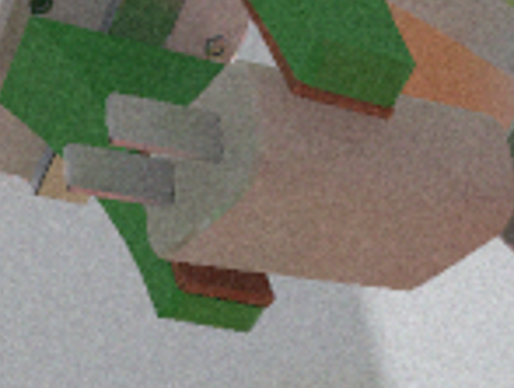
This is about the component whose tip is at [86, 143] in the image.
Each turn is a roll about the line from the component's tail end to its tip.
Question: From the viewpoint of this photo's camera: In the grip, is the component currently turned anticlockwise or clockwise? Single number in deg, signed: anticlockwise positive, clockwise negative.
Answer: -24

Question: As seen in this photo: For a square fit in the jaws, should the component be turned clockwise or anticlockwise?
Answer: Anticlockwise

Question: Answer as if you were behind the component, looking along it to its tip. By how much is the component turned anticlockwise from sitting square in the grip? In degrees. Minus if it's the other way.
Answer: 24

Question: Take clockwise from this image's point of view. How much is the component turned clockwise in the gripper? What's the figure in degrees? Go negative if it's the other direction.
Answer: 24
